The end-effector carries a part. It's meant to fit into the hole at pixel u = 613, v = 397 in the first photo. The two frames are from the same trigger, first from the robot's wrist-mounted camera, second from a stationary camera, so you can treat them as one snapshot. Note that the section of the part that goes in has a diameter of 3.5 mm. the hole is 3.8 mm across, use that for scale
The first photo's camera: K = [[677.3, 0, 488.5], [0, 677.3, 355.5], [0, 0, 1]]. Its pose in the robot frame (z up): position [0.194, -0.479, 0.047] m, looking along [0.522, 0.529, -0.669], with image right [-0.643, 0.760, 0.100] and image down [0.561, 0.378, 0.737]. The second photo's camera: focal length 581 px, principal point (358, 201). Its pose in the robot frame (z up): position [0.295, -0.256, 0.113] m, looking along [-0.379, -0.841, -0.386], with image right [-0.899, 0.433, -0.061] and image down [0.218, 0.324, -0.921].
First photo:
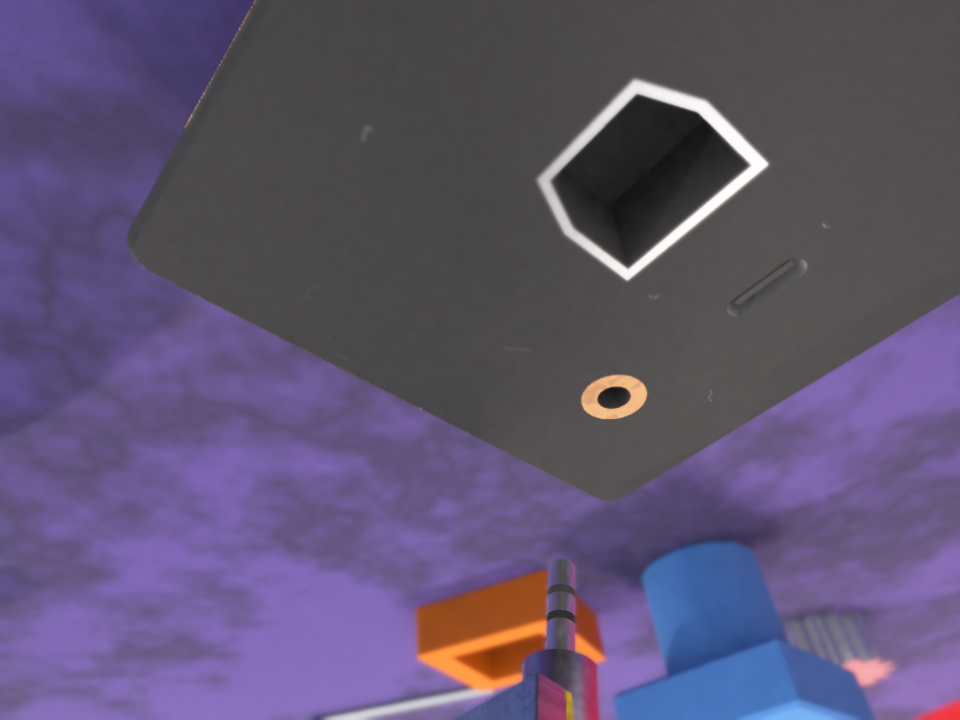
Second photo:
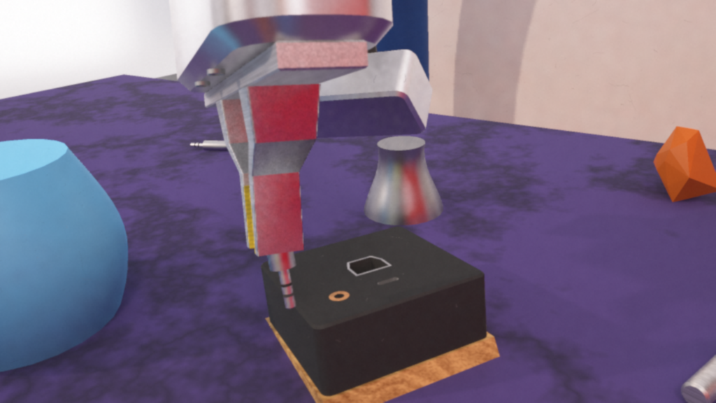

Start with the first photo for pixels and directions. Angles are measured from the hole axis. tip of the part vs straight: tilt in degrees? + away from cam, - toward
+7°
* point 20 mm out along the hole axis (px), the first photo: (647, 557)
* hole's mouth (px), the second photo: (339, 296)
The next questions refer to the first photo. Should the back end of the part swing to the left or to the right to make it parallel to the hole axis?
right
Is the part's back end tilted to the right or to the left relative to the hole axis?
left
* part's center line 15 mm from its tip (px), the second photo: (282, 264)
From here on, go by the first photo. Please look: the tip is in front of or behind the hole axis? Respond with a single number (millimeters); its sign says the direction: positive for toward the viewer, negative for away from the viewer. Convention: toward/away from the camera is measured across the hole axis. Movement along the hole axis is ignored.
-22.7
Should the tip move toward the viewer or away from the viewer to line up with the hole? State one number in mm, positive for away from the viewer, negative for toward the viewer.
-22.7
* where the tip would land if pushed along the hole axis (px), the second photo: (294, 327)
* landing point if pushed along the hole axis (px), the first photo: (556, 515)
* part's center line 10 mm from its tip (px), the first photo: (560, 635)
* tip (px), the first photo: (561, 563)
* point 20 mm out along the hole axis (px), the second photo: (332, 245)
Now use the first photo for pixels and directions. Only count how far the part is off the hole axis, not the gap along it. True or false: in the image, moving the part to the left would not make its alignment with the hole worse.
False
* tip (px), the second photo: (291, 307)
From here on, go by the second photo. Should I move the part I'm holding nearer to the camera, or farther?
I should move it farther.
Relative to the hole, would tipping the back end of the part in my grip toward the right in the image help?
Yes
